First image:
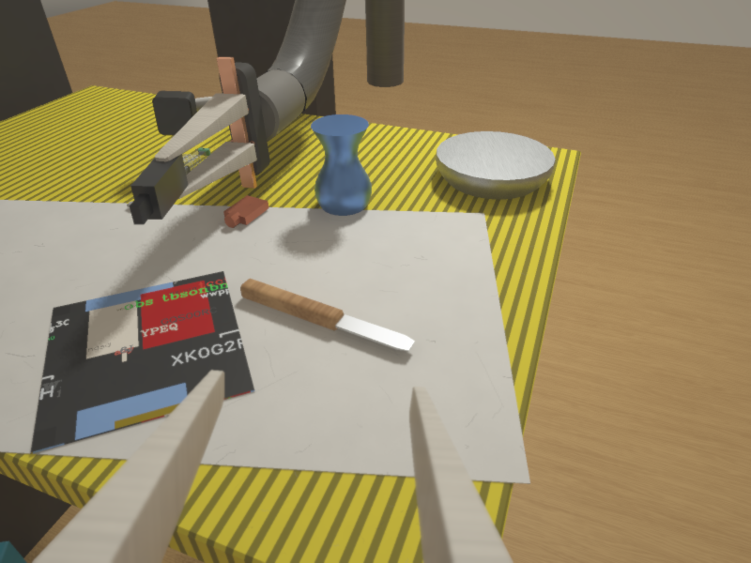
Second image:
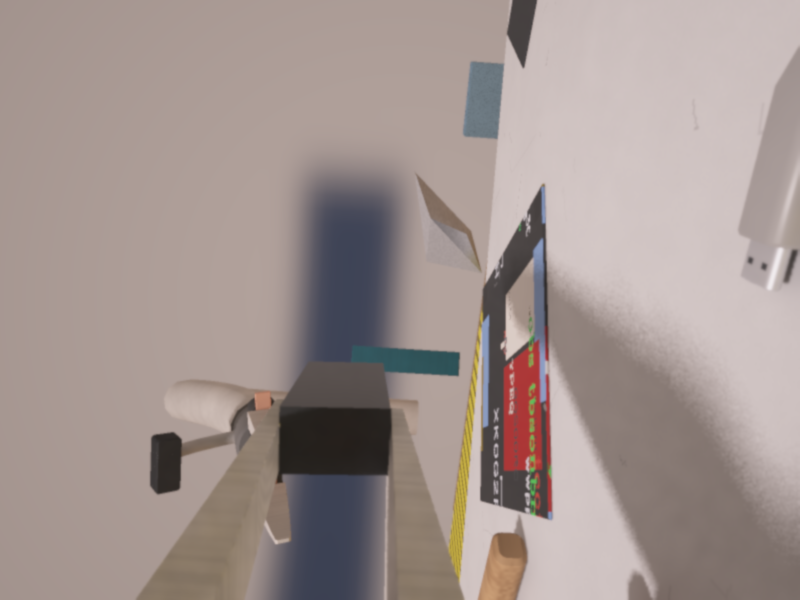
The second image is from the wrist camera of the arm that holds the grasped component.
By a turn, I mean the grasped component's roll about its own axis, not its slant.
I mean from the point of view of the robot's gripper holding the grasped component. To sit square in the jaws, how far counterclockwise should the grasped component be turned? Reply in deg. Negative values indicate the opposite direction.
-3
